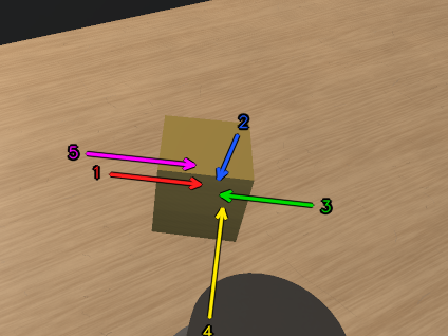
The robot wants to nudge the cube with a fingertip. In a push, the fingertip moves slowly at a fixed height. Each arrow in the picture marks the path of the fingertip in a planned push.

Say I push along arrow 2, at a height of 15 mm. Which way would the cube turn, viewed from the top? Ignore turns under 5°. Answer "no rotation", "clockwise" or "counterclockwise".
clockwise
